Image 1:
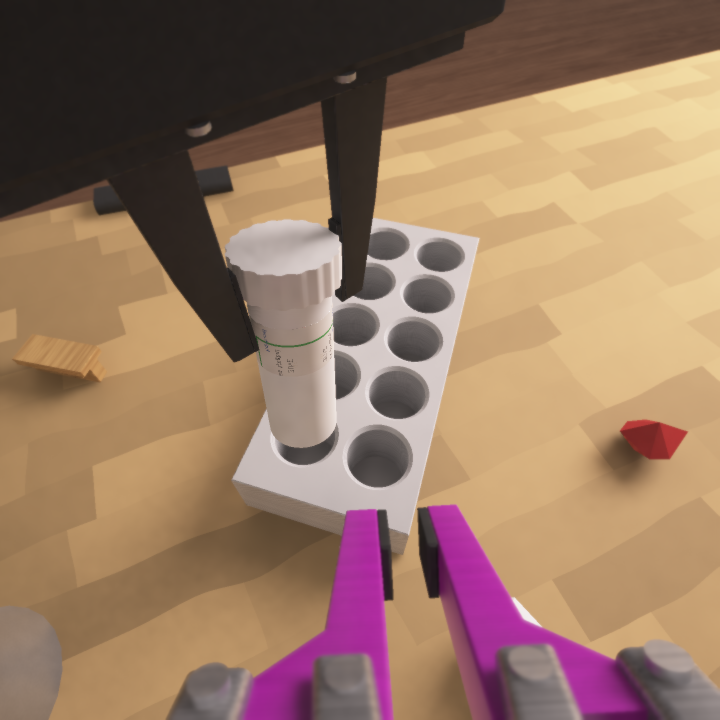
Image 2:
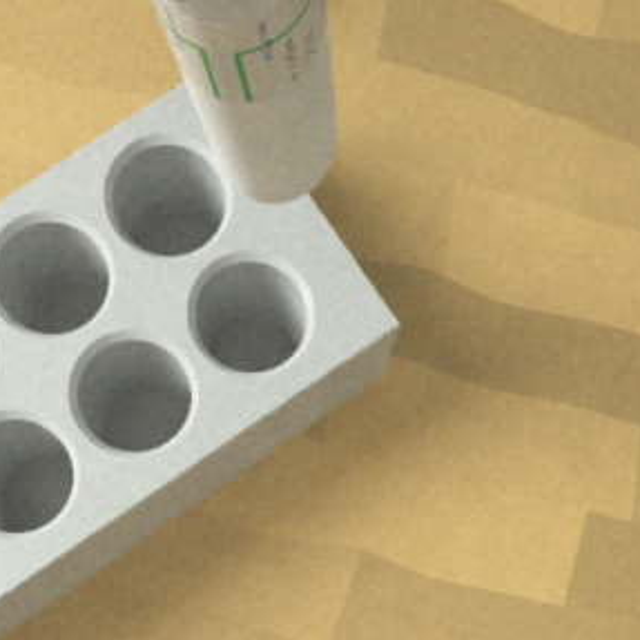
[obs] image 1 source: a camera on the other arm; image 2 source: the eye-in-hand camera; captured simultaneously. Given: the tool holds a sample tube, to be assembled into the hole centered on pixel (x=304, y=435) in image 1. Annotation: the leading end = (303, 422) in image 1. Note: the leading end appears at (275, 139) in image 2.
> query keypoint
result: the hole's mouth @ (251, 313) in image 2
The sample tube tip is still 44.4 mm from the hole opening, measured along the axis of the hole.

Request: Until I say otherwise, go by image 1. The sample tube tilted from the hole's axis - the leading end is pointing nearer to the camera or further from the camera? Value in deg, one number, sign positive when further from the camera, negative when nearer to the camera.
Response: -11.3

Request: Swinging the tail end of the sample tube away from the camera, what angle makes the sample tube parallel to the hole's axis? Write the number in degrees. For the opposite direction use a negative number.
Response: -11.3

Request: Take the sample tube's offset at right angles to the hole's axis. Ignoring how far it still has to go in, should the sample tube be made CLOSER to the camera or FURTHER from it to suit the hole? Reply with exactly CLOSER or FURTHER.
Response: FURTHER

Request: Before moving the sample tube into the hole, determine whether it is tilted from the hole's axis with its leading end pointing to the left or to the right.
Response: Left

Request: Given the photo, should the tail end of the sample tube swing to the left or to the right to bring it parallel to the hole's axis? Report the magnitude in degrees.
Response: Left, 3.8°

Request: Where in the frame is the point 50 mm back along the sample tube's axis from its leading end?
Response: (292, 322)

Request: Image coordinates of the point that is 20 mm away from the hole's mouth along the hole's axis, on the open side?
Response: (300, 415)

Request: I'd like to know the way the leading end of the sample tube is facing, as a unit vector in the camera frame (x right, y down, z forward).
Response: [-0.01, 0.74, 0.67]

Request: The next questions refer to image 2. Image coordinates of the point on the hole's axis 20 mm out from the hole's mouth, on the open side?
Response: (249, 275)

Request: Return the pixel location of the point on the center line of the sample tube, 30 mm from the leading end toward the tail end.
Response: (254, 47)

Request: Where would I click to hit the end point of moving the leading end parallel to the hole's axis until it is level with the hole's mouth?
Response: (273, 253)

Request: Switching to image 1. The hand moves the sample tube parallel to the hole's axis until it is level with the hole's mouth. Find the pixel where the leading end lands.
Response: (313, 466)
